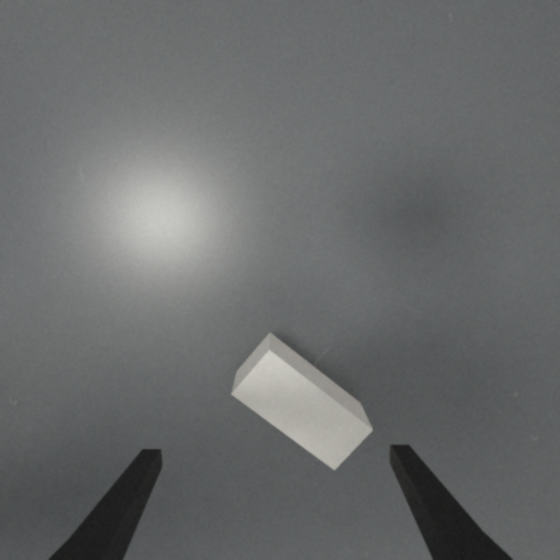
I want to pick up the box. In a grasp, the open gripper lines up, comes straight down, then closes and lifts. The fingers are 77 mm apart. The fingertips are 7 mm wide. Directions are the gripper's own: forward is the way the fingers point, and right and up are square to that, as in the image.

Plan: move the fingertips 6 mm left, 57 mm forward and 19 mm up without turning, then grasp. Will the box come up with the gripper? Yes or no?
No

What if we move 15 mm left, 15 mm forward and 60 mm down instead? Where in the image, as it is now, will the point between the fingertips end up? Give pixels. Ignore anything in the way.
(240, 559)

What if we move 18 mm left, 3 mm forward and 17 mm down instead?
(224, 493)

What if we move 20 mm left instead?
(217, 455)

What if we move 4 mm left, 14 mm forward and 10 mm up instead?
(265, 406)
